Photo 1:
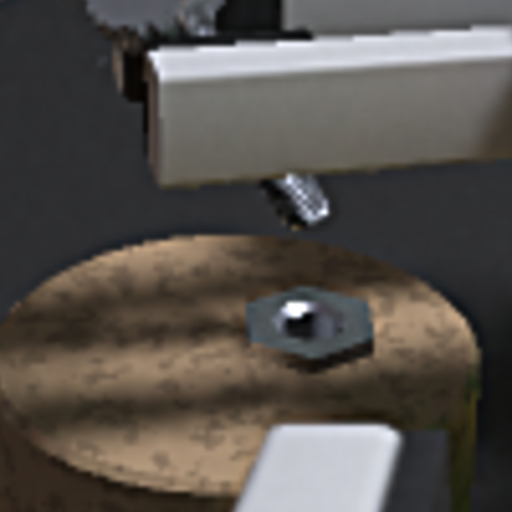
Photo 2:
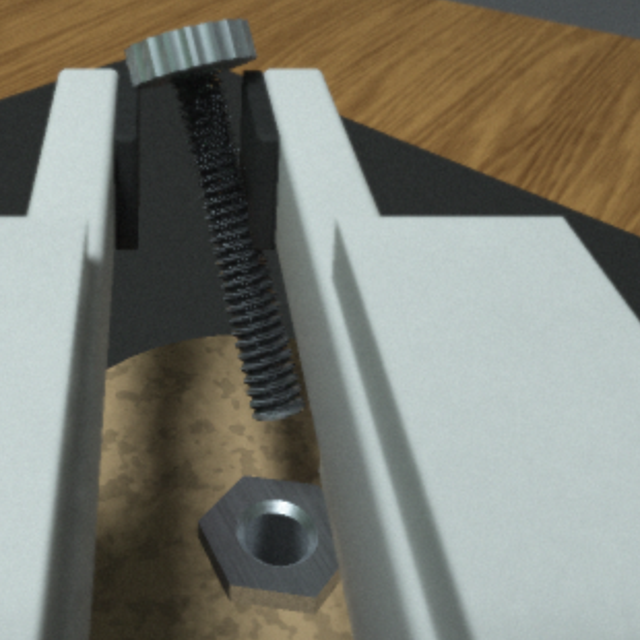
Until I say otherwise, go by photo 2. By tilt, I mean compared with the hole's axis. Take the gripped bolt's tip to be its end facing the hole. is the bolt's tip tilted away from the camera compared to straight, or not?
no
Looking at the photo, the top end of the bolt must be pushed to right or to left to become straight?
right
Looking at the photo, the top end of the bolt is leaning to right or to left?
left
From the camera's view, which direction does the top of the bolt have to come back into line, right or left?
Right
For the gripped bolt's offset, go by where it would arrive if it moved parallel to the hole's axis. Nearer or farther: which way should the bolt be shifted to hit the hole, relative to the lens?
Nearer
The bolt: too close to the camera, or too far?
Too far
